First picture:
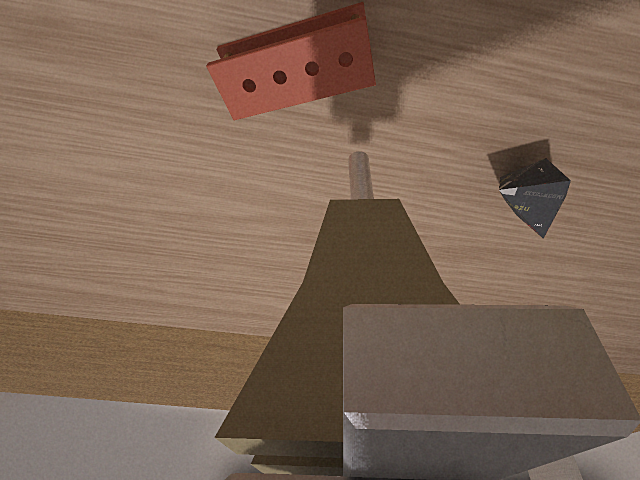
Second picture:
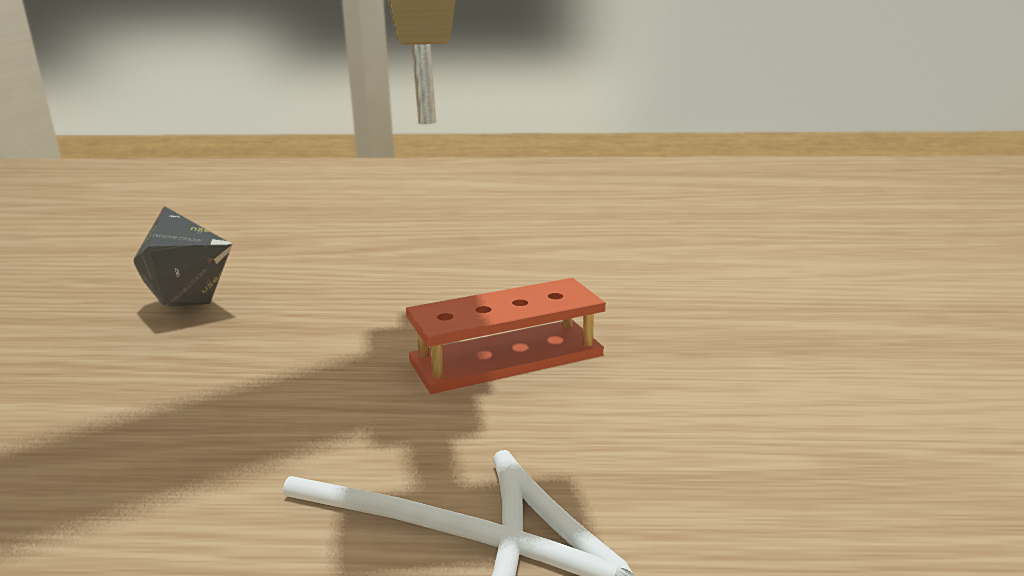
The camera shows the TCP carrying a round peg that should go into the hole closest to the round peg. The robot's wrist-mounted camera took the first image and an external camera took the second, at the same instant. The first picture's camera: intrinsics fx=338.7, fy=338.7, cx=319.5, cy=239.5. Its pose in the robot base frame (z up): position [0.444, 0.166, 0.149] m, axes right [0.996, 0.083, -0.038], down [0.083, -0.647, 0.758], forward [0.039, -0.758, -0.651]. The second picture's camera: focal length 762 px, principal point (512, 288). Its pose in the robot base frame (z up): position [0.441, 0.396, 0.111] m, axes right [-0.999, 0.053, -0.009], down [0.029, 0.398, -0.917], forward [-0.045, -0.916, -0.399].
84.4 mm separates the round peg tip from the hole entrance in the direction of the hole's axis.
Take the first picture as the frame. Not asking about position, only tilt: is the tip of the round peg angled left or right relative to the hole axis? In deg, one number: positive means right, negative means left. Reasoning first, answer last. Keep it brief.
Tip at (358, 159)
10 mm back along its center line: (360, 179)
If it were straight, that would be at (359, 178)
The difference has a component of 0.8 px right
At about 3.09 px/mm, that's 0.8 / 3.09 = 0.3 mm
Its back end leans asin(0.3 / 10) = 2° that way, so its tip points left
Answer: -2
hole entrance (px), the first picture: (345, 59)
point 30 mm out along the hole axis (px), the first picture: (346, 87)
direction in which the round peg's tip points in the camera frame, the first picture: [0.01, -0.78, 0.62]
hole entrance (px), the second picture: (445, 316)
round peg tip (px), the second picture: (427, 122)
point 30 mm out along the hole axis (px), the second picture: (442, 252)
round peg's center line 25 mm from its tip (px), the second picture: (421, 56)
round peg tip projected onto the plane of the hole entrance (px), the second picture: (437, 317)
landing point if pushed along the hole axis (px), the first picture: (352, 59)
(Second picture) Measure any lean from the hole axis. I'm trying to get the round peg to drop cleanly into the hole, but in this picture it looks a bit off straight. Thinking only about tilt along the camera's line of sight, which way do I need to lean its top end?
Toward the camera
